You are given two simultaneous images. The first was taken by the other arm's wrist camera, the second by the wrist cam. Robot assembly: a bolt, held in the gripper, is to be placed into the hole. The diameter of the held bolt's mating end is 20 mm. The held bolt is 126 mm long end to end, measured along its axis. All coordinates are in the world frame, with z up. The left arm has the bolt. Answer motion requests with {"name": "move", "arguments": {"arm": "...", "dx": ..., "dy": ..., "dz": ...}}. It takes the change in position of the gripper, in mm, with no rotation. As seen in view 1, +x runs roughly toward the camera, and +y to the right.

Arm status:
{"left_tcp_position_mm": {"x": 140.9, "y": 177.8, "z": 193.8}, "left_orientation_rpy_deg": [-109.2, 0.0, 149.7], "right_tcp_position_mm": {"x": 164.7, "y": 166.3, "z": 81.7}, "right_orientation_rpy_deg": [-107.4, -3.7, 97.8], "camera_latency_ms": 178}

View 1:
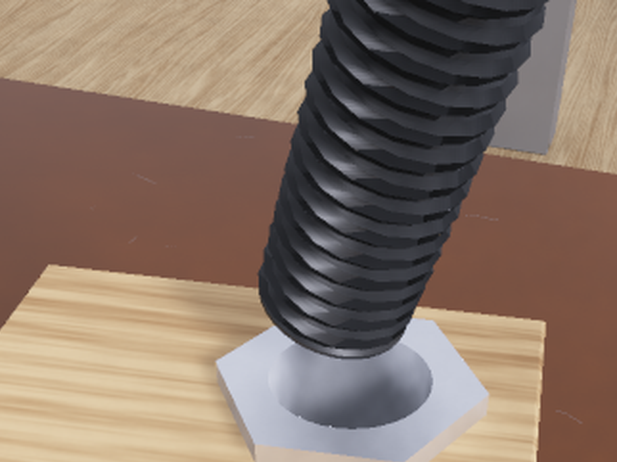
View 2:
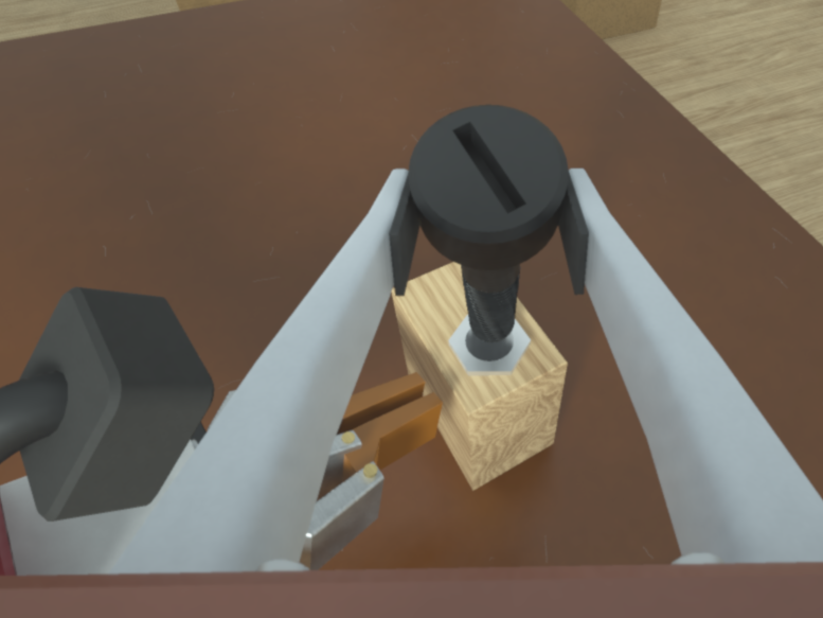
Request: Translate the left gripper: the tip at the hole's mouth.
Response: {"name": "move", "arguments": {"arm": "left", "dx": 2.9, "dy": 2.8, "dz": -8.8}}
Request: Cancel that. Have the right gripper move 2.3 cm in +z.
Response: {"name": "move", "arguments": {"arm": "right", "dx": 0.0, "dy": 0.0, "dz": 23.0}}
